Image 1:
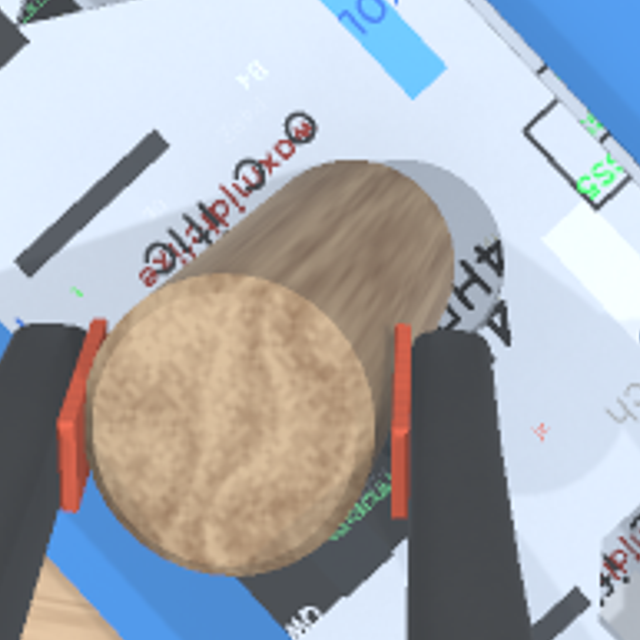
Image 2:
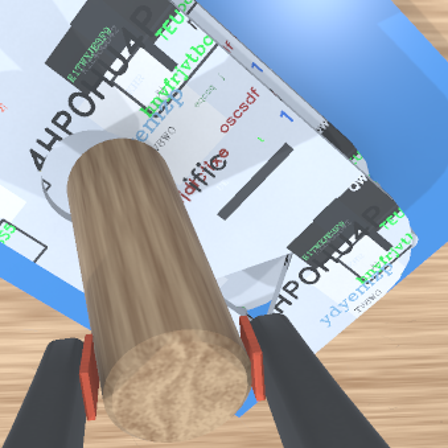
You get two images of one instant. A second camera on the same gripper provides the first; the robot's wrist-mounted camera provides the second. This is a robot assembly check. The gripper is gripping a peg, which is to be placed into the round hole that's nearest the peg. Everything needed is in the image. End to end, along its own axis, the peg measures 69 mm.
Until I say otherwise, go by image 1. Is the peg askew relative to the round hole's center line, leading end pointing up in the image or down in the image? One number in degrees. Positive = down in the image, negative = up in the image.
2
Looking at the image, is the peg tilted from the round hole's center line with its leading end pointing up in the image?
no
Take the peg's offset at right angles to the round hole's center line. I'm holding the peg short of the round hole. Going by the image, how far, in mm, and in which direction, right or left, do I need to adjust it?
5 mm, right
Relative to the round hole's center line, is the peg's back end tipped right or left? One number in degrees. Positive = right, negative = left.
-5
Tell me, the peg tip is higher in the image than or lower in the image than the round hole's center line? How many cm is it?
higher, 0.1 cm
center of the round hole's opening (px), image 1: [402, 262]
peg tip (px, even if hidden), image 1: [354, 260]
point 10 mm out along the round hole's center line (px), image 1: [398, 282]
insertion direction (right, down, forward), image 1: [0.03, -0.01, 1.00]
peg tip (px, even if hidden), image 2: [118, 185]
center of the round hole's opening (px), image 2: [94, 180]
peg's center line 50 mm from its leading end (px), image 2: [158, 319]
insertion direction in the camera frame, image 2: [-0.08, -0.61, 0.78]
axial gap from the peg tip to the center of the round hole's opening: 0.3 cm
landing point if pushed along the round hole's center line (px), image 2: [118, 180]
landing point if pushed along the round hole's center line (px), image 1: [355, 255]
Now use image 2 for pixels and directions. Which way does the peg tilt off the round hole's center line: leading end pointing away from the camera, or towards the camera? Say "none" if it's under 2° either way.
none
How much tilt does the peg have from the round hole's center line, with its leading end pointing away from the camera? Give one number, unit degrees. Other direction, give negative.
-1
